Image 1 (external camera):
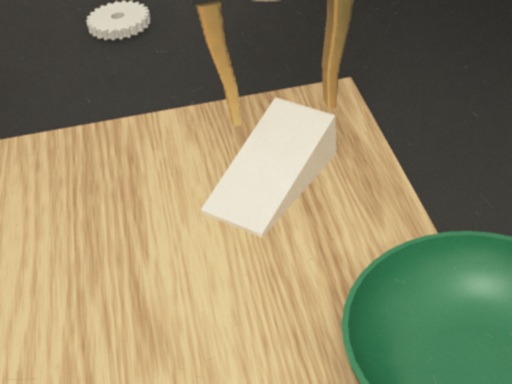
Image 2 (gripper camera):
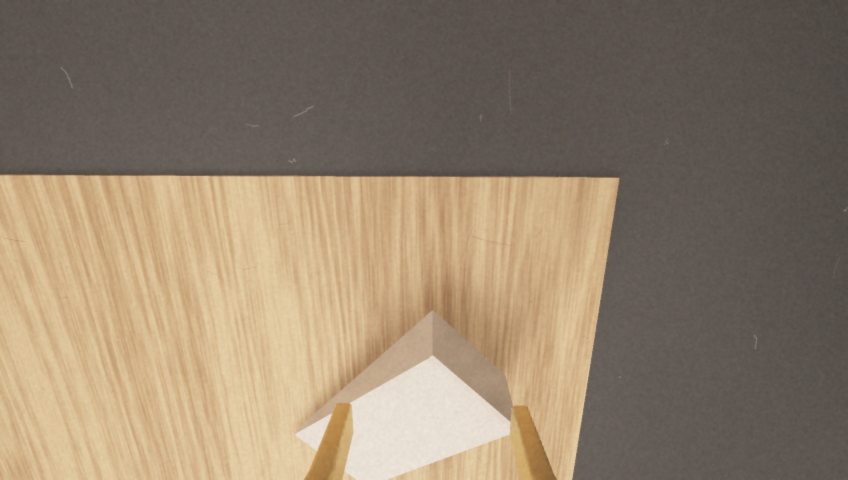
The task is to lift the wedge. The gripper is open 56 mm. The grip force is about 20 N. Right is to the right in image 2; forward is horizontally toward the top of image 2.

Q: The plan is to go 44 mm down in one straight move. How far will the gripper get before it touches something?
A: About 6 mm
